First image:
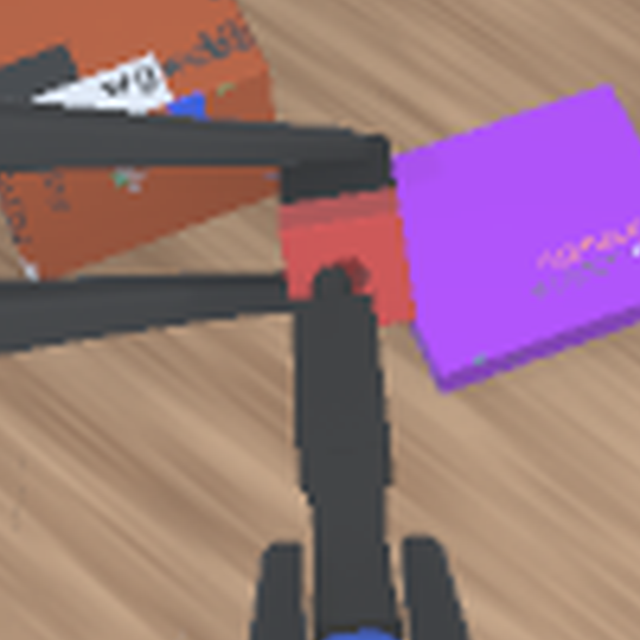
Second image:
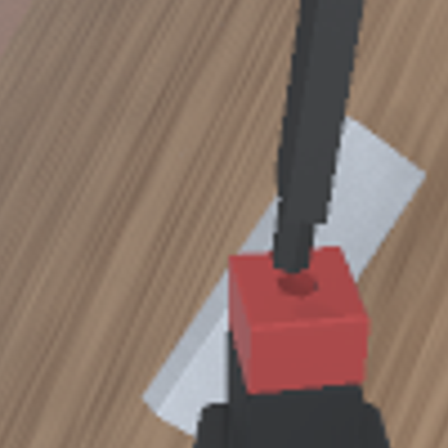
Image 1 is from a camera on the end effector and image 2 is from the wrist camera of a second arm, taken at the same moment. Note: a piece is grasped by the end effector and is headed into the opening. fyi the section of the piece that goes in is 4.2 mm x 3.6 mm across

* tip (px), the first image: [331, 281]
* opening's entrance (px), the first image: [348, 277]
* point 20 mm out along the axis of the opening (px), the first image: [354, 349]
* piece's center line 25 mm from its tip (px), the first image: [339, 397]
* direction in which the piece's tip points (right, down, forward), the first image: [0.01, -0.50, 0.86]
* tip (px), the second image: [289, 262]
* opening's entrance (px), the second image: [297, 284]
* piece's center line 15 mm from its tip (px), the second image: [310, 135]
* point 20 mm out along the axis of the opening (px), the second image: [307, 117]
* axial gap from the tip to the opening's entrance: 4 mm
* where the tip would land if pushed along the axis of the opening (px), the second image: [288, 295]
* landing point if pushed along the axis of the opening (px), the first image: [330, 267]
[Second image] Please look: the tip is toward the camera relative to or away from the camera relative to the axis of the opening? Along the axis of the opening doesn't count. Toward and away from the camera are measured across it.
toward
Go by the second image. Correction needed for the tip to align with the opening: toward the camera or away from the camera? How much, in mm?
2 mm away
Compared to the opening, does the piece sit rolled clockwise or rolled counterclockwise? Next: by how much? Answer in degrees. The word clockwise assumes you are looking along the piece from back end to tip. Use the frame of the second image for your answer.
Unclear from this view: probably between 29 degrees clockwise and 8 degrees counterclockwise. I'd look again from closer, or from another side.
